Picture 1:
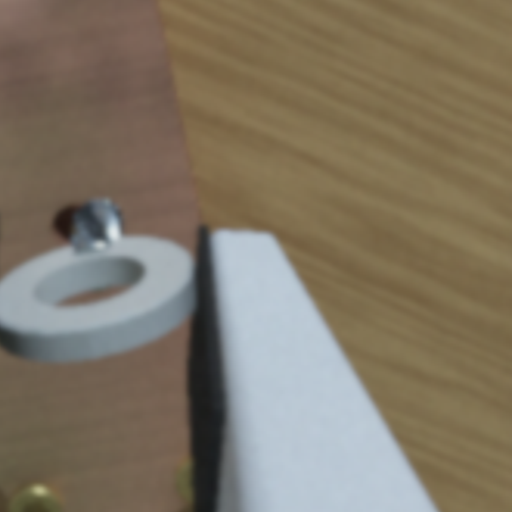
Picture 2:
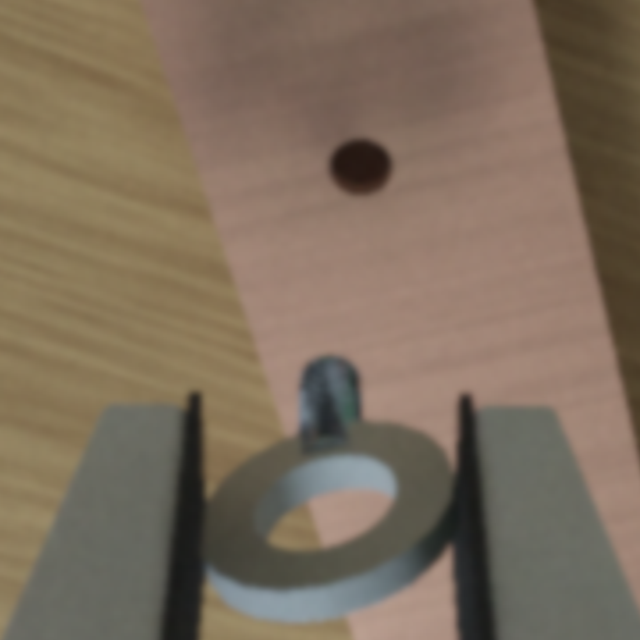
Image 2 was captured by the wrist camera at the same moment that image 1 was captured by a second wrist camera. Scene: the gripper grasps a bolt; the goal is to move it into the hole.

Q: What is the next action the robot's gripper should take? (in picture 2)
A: Shift the bolt 2.5 mm to the right and 8.7 mm toward the viewer. Then push it straight in.
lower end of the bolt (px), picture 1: (98, 221)
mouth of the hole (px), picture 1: (76, 227)
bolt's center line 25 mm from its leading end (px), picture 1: (90, 331)
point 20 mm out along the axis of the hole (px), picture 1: (69, 304)
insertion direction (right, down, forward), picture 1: [0.00, -0.32, 0.95]
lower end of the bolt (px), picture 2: (330, 379)
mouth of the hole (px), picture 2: (360, 167)
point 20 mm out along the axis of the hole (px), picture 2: (362, 288)
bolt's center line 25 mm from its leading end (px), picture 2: (330, 583)
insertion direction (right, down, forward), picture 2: [-0.04, -0.48, 0.87]
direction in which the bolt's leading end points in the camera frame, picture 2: [-0.04, -0.49, 0.87]
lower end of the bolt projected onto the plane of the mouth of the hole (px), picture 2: (331, 257)
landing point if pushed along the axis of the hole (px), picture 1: (103, 153)
